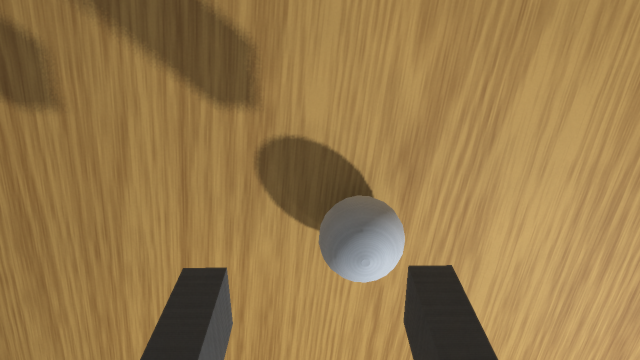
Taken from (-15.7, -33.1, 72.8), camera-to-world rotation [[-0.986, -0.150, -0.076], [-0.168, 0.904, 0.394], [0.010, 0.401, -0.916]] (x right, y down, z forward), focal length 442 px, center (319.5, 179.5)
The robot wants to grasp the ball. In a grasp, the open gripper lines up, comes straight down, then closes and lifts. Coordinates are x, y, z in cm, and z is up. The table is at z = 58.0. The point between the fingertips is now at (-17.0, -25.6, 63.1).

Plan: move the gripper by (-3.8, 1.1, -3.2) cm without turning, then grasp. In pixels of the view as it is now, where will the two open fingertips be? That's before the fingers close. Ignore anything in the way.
(353, 273) and (486, 272)

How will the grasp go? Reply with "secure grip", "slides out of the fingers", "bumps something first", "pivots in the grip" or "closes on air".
bumps something first
